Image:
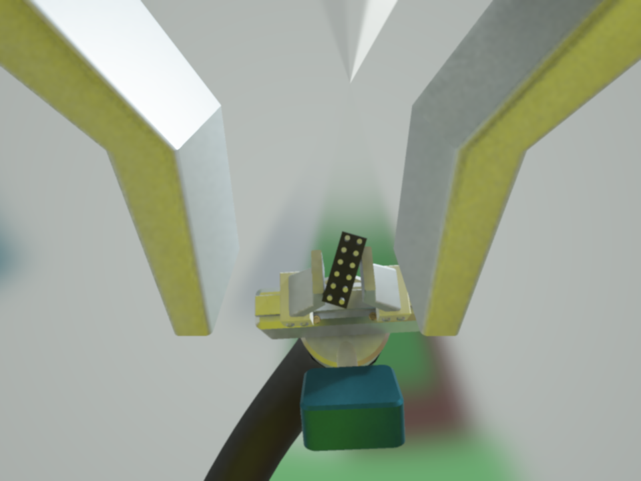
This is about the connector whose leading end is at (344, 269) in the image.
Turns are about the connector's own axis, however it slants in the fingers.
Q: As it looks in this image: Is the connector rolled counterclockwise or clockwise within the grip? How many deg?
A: 20.3° clockwise
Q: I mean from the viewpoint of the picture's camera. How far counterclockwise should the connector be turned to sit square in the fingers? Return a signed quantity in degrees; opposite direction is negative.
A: +20.3
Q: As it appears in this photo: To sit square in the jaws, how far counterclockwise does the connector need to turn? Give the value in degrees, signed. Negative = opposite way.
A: +20.3
